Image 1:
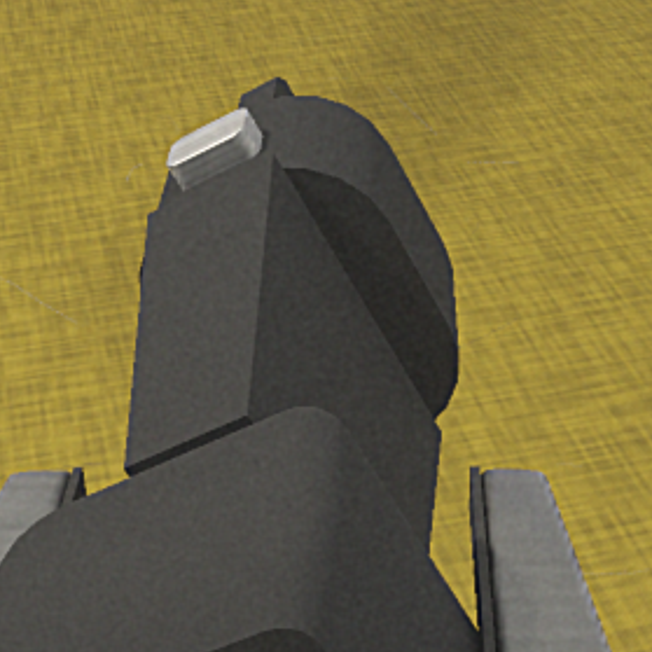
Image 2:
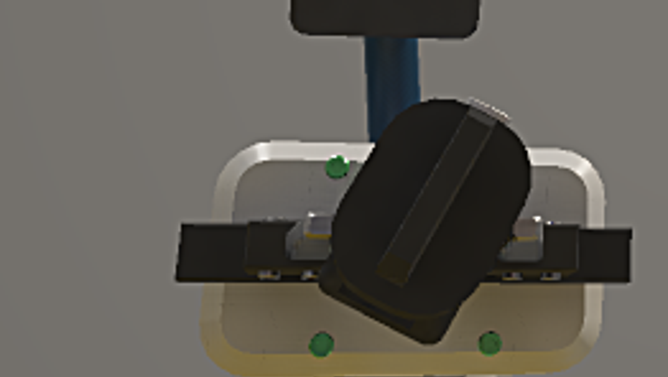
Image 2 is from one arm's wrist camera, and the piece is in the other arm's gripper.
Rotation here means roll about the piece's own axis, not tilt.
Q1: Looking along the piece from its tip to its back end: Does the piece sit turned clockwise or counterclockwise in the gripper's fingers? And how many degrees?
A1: Clockwise, 27°
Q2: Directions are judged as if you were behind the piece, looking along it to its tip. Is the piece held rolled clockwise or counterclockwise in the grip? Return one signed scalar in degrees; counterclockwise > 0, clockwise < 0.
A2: 27
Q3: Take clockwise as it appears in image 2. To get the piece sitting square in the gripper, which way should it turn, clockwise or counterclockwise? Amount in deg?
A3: Counterclockwise, 27°
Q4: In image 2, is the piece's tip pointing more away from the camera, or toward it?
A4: Toward
